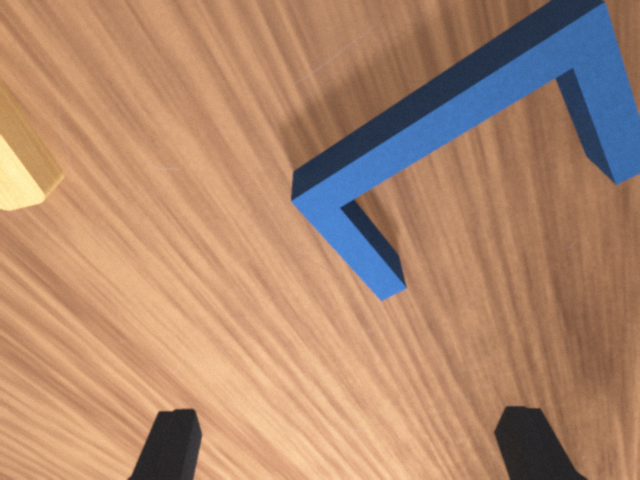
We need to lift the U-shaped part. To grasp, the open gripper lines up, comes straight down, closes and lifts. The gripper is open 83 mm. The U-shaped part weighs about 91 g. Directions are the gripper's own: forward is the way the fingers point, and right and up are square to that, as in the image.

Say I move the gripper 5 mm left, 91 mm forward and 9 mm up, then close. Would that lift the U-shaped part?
No.

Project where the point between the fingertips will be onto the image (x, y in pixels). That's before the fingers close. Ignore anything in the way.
[325, 209]
